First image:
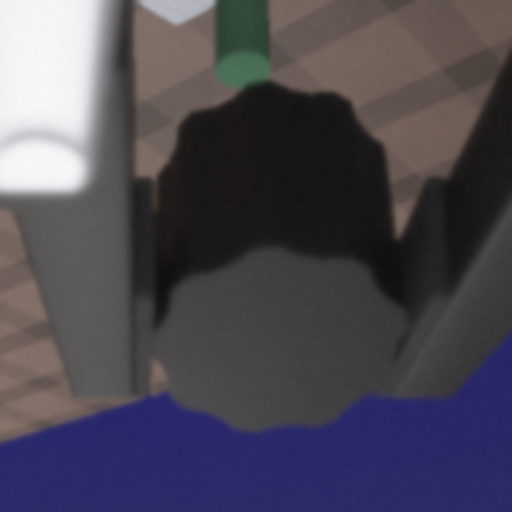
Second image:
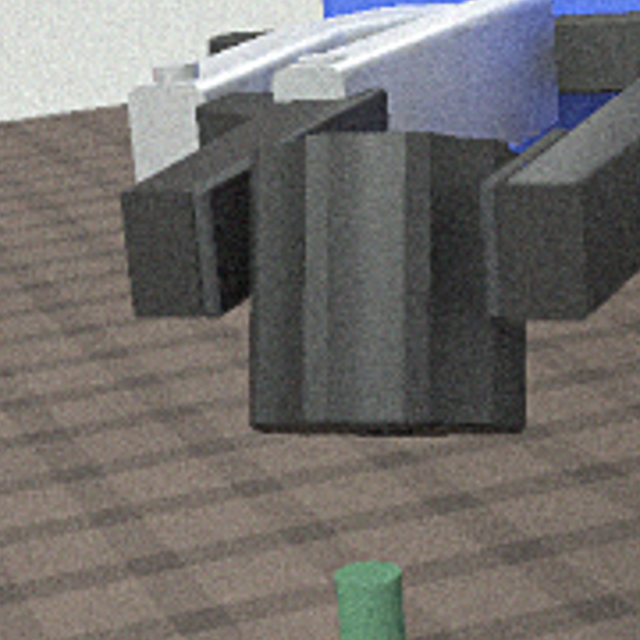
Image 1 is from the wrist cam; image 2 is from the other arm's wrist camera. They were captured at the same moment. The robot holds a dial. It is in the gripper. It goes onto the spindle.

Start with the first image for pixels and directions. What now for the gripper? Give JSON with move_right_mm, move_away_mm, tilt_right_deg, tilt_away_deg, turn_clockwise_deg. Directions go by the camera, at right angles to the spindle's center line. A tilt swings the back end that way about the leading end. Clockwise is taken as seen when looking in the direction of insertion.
{"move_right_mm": -2.3, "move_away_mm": -0.3, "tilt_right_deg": 0, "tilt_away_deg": 21, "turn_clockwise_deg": 0}
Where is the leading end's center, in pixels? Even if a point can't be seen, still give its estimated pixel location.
(270, 183)
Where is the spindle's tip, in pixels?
(243, 70)
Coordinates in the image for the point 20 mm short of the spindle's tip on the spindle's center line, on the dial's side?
(247, 266)
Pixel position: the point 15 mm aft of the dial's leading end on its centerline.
(274, 298)
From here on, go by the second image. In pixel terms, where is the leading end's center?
(384, 431)
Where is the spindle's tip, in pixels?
(367, 573)
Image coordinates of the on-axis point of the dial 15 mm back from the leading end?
(386, 234)
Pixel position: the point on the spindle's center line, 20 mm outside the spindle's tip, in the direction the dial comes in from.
(347, 325)
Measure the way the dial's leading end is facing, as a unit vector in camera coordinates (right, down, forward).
[-0.01, 1.00, -0.04]
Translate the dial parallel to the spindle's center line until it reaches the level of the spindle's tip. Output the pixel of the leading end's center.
(396, 574)
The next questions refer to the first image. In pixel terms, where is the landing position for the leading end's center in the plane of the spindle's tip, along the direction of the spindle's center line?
(267, 70)
